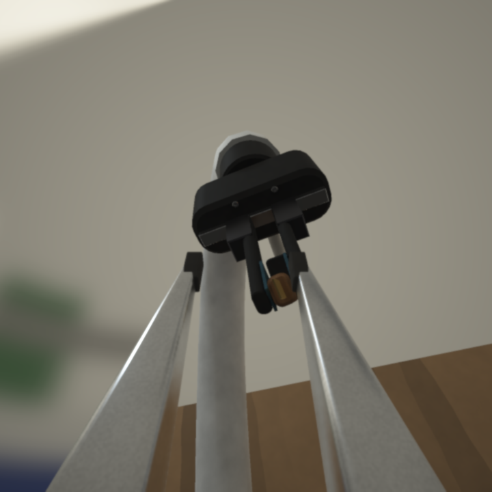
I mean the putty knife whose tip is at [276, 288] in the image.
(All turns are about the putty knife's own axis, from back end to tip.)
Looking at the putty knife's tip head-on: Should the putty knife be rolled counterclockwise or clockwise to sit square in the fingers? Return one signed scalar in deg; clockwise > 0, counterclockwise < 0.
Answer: 4

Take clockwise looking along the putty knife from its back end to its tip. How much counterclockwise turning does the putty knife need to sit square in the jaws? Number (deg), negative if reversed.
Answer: 4
